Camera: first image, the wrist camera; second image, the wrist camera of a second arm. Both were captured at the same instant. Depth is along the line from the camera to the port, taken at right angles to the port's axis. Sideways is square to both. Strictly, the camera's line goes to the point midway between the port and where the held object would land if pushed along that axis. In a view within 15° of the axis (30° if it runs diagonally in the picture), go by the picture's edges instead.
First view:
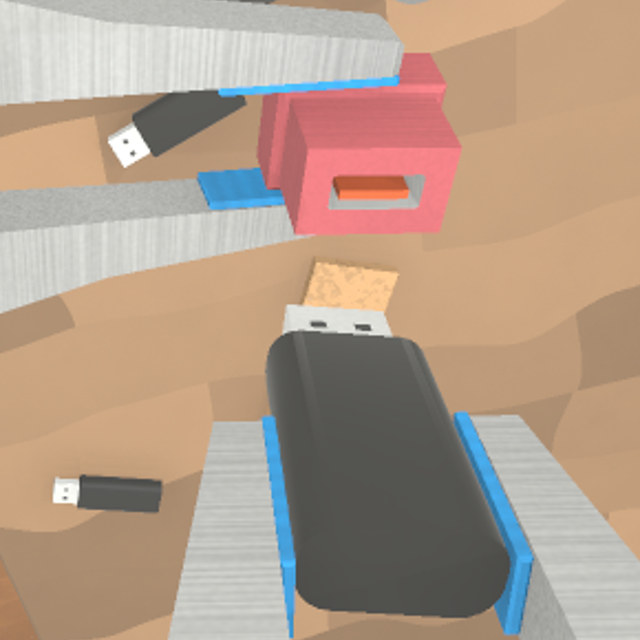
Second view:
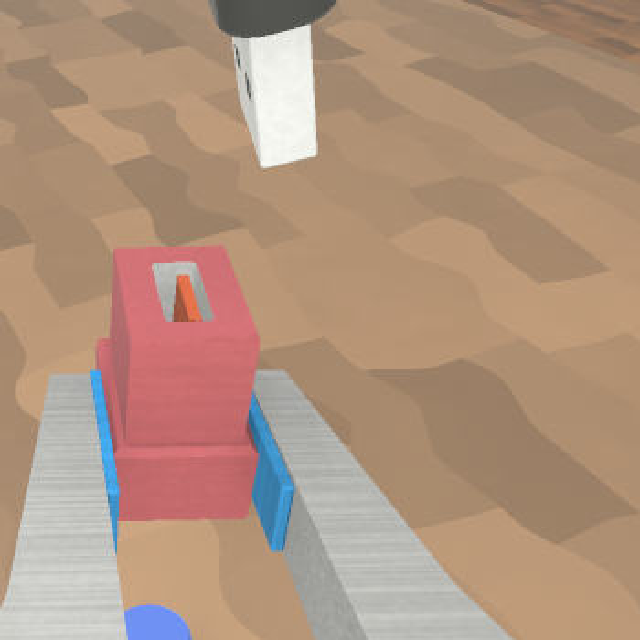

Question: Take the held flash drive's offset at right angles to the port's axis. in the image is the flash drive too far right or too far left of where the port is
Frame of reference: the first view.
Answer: too far left

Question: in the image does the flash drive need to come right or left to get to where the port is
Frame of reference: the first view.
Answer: right

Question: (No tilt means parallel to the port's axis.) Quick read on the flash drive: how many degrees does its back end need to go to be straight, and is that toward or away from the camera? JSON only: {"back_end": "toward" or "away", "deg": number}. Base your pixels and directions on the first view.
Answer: {"back_end": "away", "deg": 17}

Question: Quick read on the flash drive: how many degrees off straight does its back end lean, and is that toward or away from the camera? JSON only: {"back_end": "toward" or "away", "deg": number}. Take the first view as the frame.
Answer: {"back_end": "toward", "deg": 17}

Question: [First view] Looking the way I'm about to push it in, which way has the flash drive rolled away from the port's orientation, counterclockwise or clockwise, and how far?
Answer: Clockwise, 2°.

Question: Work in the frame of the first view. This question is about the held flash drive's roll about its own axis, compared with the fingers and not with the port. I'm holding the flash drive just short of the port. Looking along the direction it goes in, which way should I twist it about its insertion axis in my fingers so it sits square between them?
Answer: Counterclockwise

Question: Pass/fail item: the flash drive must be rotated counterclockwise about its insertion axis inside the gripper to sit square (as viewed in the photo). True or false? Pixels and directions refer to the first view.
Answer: True
